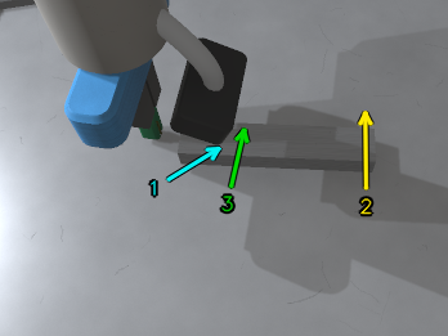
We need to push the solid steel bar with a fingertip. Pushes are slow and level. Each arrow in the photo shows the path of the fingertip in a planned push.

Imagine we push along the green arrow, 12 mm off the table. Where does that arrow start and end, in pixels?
From (231, 186) to (244, 130)

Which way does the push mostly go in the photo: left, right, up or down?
up

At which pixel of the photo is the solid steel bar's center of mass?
(277, 146)

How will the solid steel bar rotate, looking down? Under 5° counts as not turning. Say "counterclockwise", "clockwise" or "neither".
clockwise
